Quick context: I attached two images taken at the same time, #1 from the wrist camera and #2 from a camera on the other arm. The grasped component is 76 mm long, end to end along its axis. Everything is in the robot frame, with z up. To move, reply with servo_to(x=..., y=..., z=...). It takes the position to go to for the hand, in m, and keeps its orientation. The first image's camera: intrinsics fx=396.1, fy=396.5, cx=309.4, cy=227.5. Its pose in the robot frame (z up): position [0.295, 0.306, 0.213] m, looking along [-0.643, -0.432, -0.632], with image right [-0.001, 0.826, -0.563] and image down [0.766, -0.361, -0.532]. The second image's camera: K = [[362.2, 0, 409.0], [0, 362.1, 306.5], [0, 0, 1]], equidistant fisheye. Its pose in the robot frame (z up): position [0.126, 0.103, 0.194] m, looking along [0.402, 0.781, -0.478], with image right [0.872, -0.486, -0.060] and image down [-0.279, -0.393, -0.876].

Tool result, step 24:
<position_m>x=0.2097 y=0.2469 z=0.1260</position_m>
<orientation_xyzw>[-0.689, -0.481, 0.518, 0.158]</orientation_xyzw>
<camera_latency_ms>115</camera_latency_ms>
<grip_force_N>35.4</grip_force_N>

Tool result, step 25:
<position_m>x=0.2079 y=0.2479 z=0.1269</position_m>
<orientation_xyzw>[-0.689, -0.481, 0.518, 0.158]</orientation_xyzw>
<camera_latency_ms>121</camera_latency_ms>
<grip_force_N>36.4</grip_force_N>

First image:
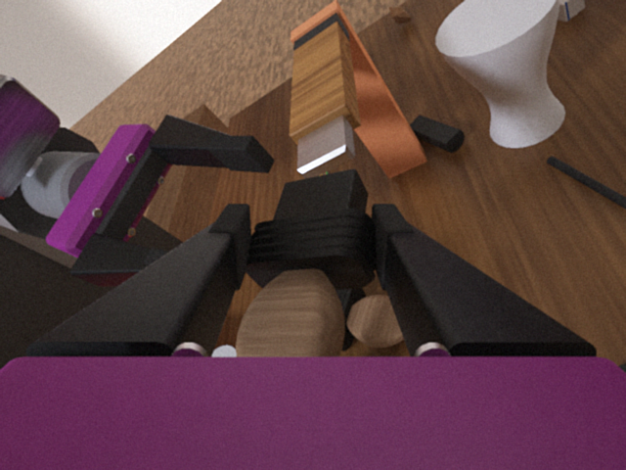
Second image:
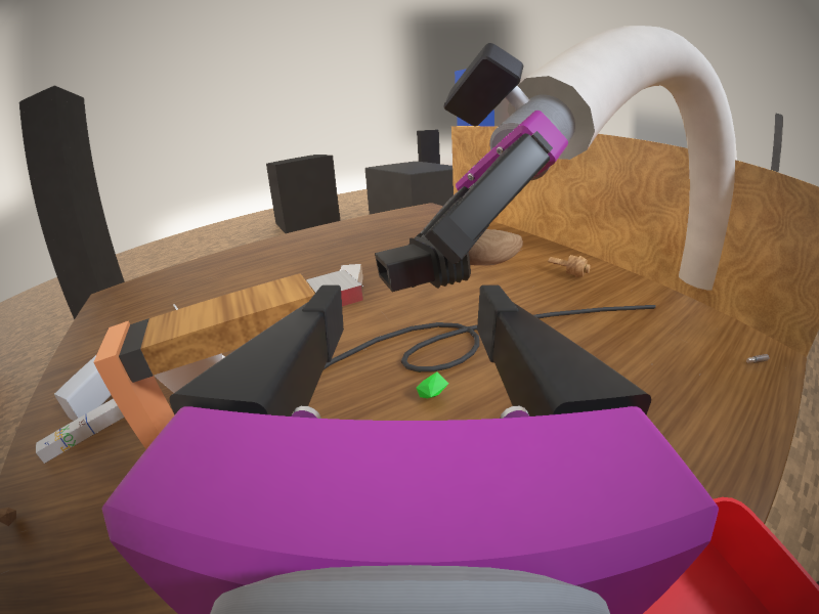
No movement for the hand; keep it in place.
servo_to(x=0.2079, y=0.2479, z=0.1269)
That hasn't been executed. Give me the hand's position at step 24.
x=0.2097 y=0.2469 z=0.1260
